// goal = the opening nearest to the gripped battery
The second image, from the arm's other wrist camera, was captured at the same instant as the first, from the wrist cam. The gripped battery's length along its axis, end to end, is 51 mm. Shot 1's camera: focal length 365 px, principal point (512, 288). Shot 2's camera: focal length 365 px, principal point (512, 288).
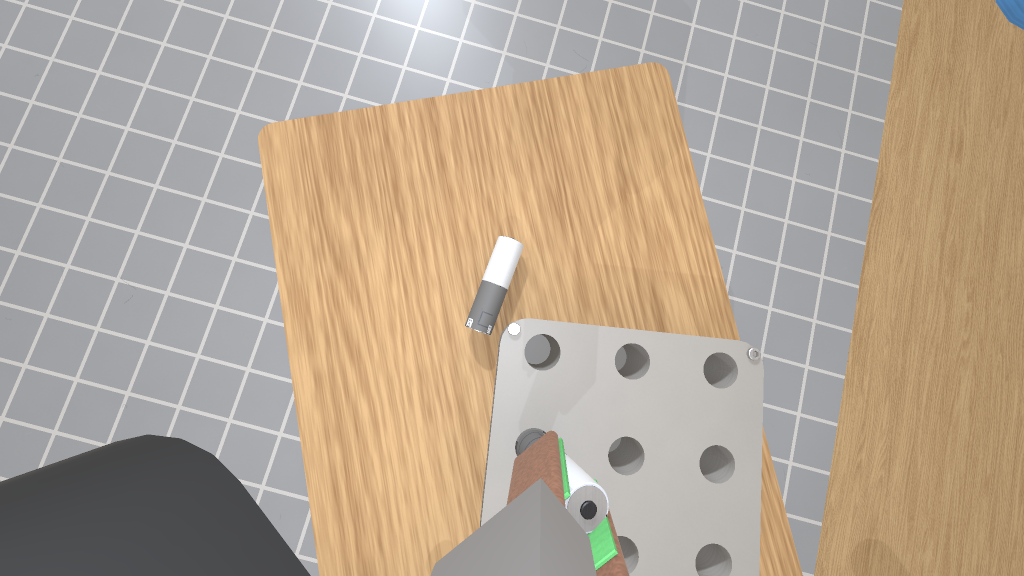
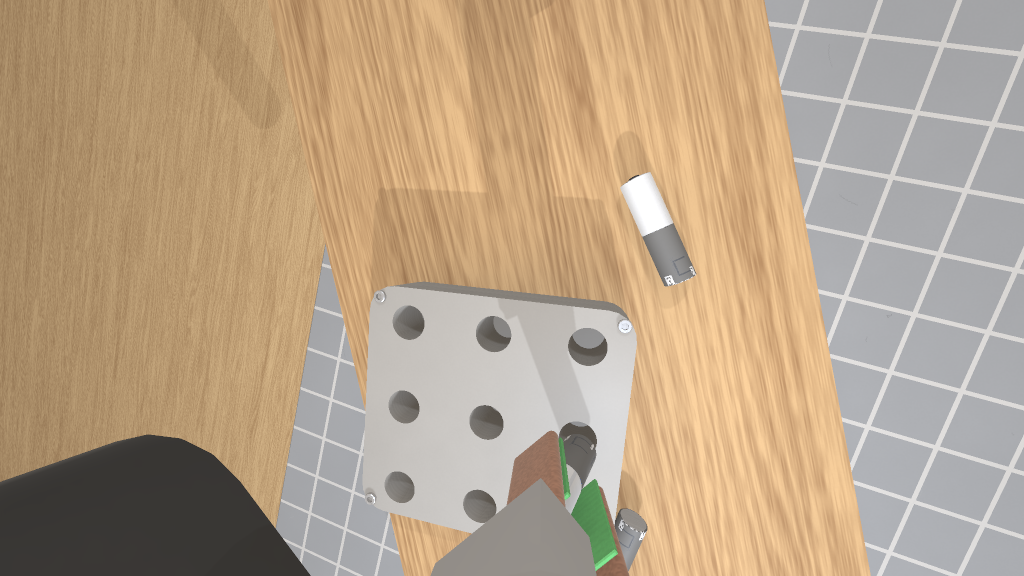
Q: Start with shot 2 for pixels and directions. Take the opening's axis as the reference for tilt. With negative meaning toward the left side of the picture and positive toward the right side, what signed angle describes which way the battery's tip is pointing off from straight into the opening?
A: +12°
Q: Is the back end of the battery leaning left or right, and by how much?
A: Left, 12°
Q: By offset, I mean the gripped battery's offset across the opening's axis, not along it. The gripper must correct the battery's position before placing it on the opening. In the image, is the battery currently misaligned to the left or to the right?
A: To the right
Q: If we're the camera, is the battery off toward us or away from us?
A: away from us
